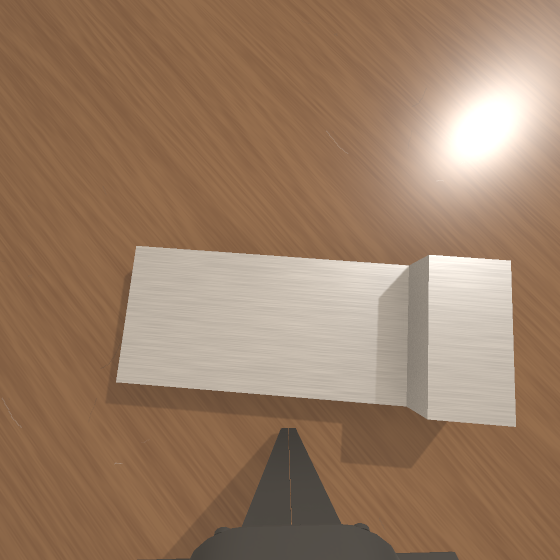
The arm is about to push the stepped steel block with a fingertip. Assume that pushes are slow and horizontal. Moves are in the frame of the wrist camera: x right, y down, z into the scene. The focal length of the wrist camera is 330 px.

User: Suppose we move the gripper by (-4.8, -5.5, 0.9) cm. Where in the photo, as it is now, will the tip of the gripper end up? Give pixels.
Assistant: (183, 303)

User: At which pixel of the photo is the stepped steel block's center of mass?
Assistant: (328, 327)

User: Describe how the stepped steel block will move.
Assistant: It slides, and turns clockwise by about 20° (seen from above).

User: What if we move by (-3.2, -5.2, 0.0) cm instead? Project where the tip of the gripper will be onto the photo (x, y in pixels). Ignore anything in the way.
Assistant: (215, 313)
